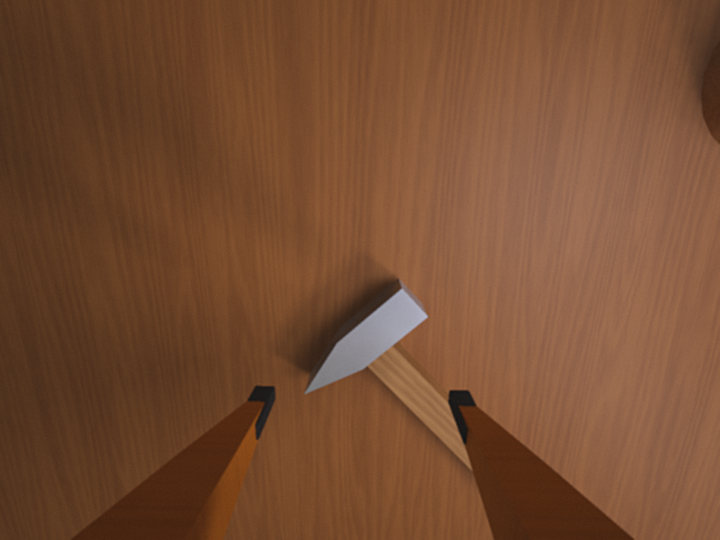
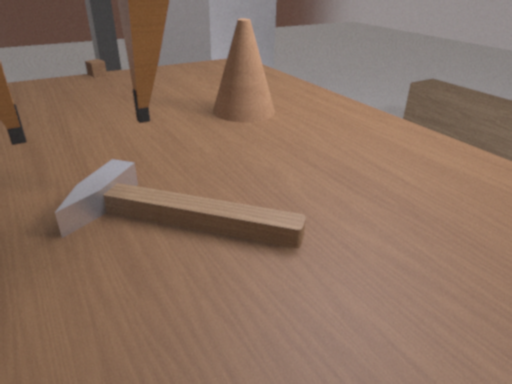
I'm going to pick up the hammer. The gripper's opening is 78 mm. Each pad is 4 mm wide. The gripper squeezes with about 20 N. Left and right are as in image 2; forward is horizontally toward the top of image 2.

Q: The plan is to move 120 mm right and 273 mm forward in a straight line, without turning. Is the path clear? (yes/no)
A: no
